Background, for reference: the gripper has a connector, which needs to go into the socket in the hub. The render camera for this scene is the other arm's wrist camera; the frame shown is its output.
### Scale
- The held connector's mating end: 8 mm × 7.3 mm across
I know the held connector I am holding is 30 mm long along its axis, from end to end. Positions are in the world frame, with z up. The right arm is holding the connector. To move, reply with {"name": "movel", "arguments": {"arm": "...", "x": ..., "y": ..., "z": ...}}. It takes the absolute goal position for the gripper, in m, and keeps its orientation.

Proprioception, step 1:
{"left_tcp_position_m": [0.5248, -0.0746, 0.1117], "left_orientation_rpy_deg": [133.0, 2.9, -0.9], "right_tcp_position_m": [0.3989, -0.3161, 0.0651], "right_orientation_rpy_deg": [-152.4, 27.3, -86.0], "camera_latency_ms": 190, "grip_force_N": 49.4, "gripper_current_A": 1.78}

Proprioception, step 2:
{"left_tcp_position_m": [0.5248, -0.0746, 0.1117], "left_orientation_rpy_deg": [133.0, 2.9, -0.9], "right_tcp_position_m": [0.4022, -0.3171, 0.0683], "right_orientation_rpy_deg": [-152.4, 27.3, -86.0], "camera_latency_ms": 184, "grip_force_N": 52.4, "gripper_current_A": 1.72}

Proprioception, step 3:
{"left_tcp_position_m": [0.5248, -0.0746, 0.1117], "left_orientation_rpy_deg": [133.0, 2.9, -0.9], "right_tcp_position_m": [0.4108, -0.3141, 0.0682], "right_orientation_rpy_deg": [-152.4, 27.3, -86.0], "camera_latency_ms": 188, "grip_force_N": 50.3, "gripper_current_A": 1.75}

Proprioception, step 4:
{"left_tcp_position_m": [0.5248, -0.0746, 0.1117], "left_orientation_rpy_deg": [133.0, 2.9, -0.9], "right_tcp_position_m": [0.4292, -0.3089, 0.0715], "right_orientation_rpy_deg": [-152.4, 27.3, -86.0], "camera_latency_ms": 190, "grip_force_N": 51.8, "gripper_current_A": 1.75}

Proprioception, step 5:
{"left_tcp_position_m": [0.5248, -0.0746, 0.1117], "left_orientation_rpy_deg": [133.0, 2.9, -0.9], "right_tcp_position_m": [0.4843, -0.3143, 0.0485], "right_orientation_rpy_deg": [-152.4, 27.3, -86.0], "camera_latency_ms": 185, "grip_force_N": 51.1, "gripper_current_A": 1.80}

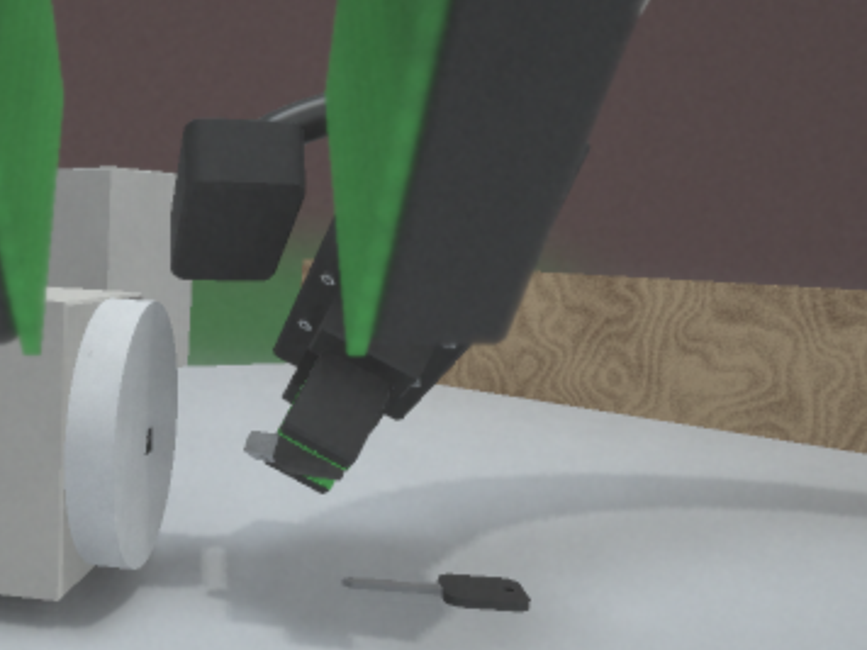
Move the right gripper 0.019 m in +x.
{"name": "movel", "arguments": {"arm": "right", "x": 0.5033, "y": -0.3143, "z": 0.0485}}
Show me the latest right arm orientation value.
[-152.4, 27.3, -86.0]
